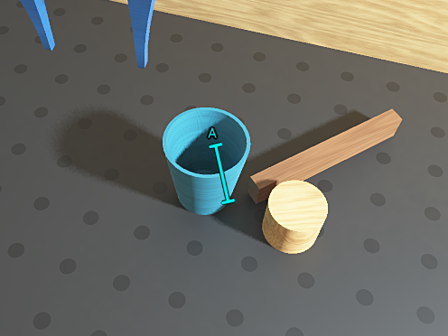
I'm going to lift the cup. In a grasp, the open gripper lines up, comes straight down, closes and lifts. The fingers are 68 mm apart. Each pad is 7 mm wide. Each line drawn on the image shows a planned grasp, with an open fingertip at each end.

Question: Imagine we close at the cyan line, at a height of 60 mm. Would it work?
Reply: Yes.
